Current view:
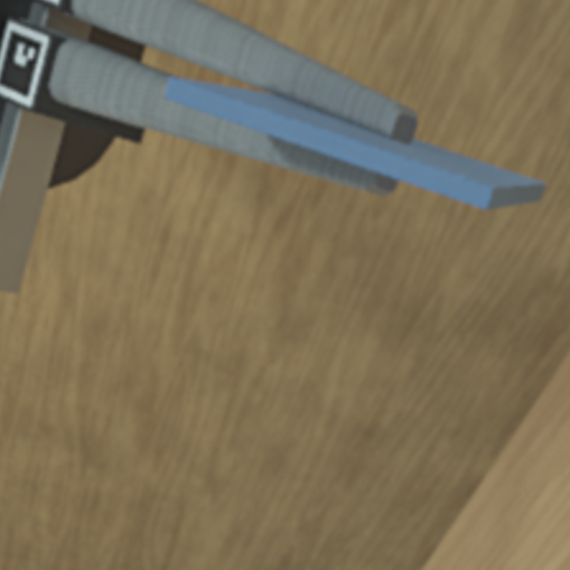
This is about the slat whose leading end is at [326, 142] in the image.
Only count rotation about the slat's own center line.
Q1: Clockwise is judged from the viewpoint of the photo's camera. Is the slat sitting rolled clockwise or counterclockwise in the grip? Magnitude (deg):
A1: 2 deg counterclockwise
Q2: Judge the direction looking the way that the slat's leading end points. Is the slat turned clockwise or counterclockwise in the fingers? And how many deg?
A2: 2 deg clockwise
